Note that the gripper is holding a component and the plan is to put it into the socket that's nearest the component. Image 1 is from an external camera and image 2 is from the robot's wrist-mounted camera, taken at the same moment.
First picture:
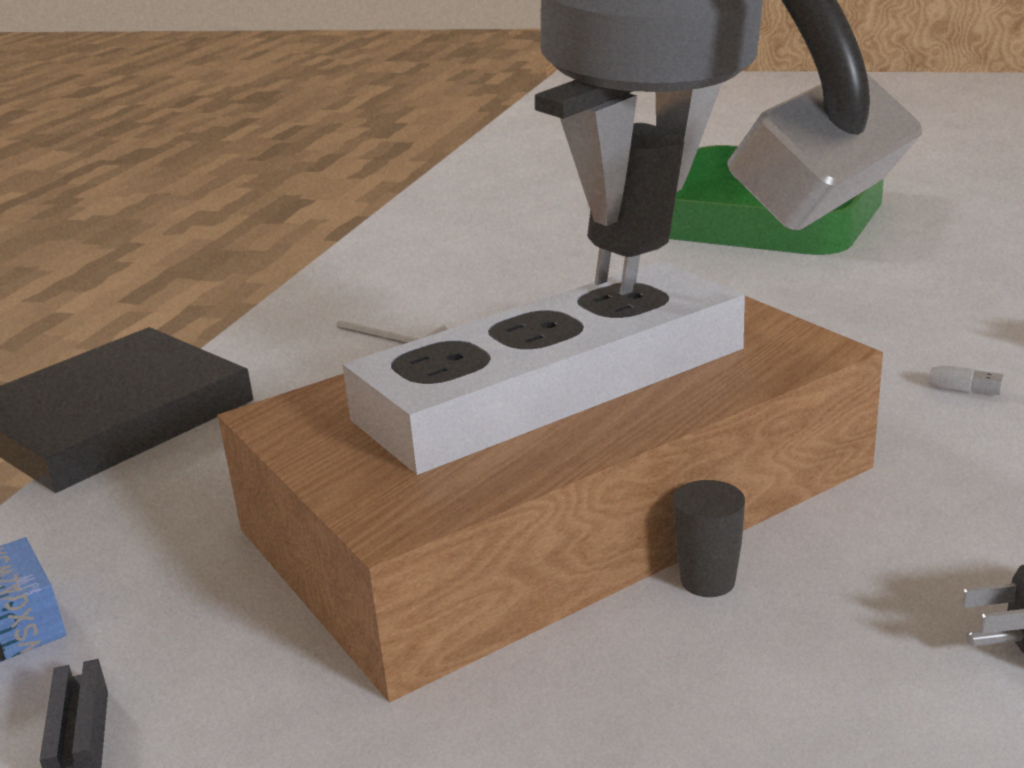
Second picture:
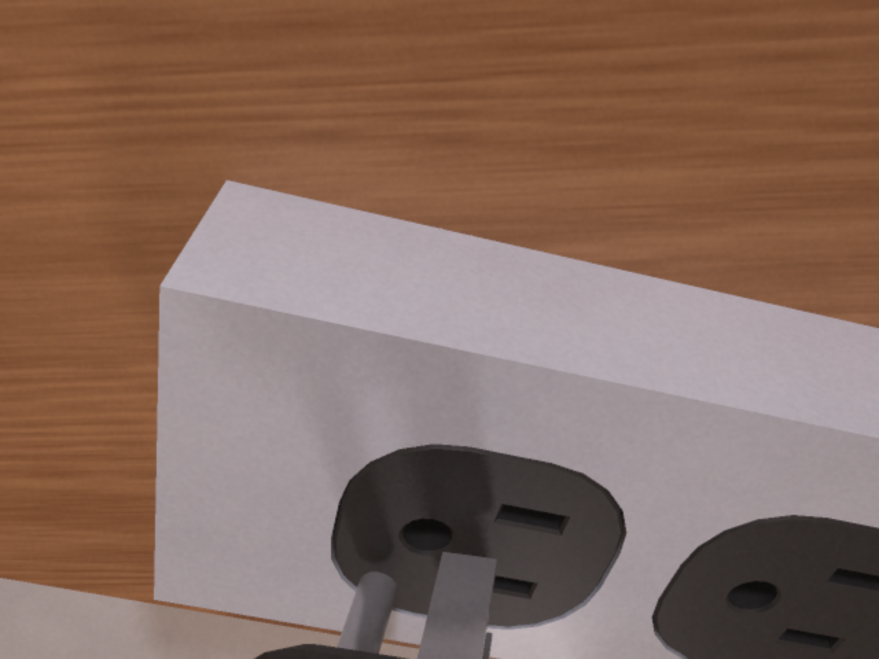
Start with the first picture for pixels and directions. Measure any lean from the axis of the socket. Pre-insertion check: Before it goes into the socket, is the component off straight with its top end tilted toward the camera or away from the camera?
Its top end is tilted 2° away from the camera.

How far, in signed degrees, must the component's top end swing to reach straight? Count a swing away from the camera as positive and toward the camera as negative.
-2°

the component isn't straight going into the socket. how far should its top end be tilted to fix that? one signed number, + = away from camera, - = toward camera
-2°

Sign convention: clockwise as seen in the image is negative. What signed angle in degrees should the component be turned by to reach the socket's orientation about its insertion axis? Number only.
-13

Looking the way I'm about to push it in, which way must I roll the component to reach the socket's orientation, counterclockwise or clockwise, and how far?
Clockwise, 13°.

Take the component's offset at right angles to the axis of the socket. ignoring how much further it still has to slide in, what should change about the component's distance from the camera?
make it closer

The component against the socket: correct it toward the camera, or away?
toward the camera

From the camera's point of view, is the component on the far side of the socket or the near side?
The far side

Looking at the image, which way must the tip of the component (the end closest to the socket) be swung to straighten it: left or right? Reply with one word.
right
